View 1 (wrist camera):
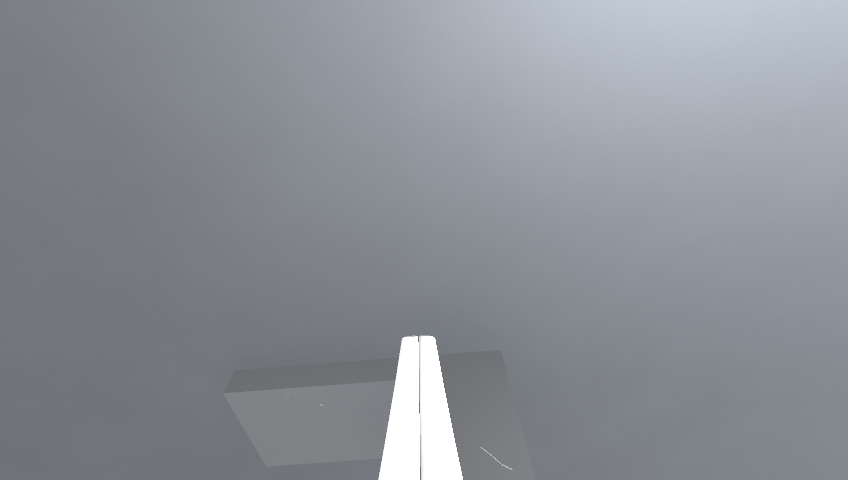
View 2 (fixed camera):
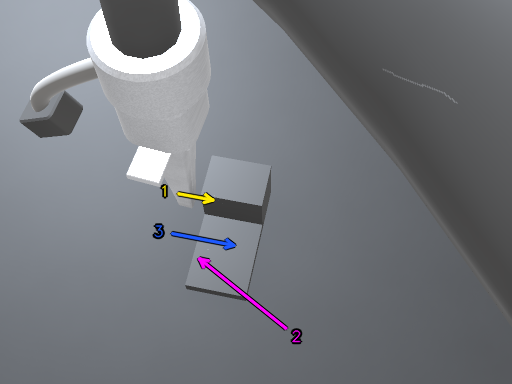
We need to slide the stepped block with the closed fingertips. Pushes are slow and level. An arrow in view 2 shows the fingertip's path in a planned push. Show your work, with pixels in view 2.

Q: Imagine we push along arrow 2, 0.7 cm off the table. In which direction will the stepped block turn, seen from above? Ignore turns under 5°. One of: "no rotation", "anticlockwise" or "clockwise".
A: Center of mass: [234, 210]
Path: [285, 328] to [199, 259]
Looking along the push, its line passes 4.9 cm left of the center of mass.
Pushing on the left turns it clockwise.
Answer: clockwise
